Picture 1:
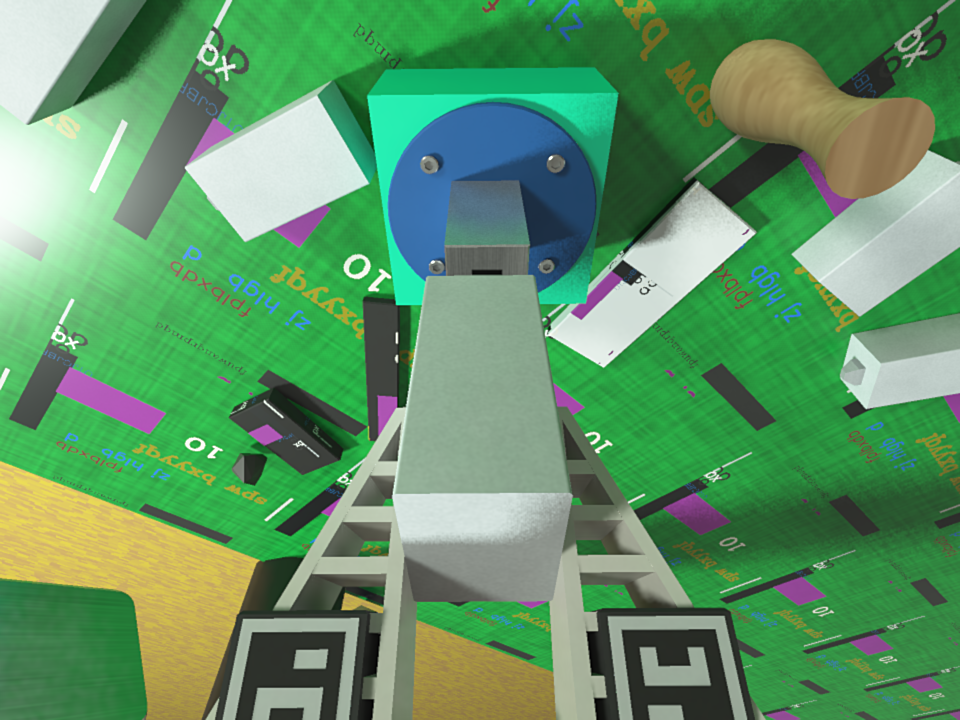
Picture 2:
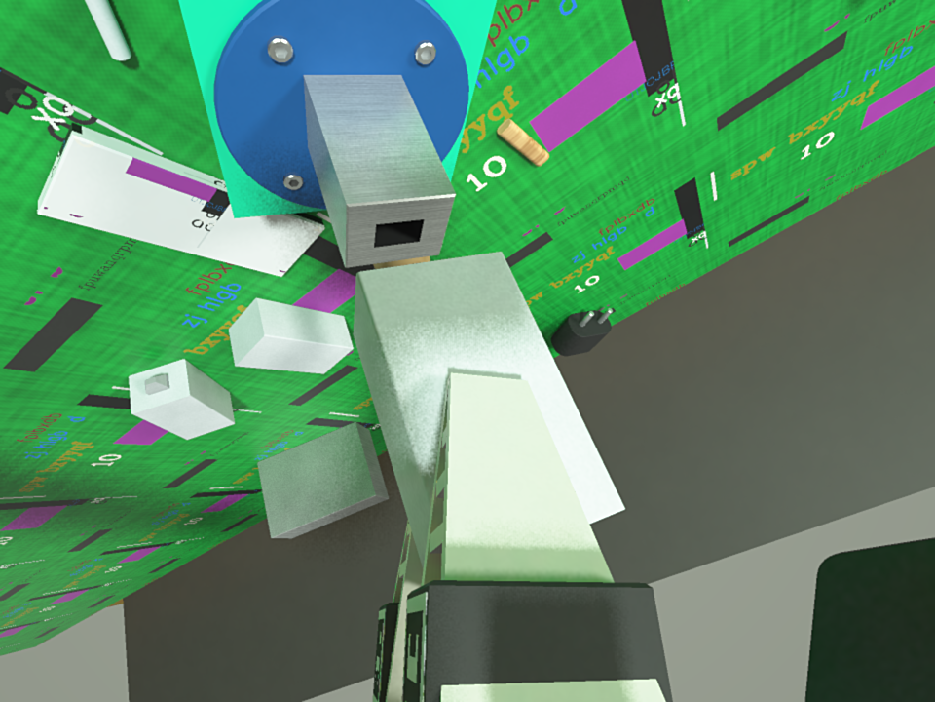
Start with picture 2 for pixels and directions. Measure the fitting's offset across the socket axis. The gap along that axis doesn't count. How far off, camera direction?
1.5 mm too close to the camera.
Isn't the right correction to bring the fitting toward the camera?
No
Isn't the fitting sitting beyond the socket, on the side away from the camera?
No
